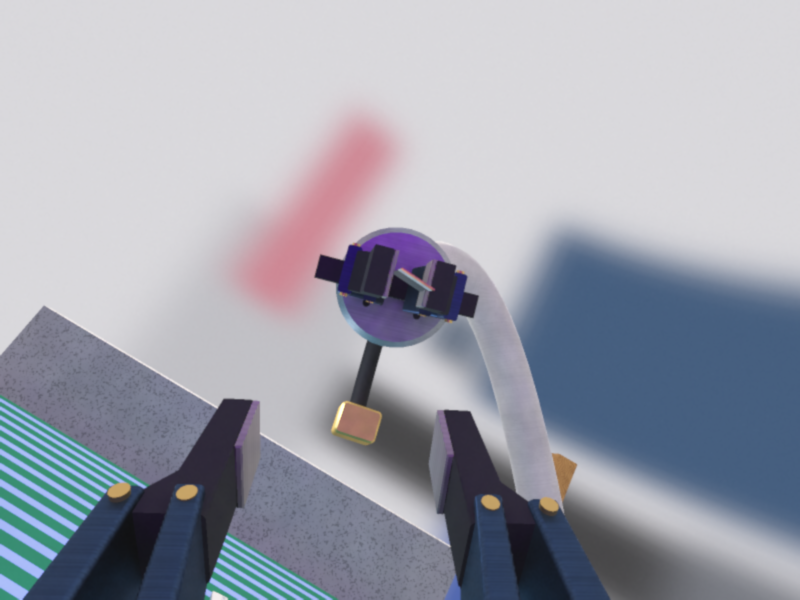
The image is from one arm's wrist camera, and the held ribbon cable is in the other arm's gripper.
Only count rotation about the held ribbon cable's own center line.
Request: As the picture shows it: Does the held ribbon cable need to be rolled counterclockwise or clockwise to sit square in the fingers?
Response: counterclockwise
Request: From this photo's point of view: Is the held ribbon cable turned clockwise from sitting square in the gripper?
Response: yes
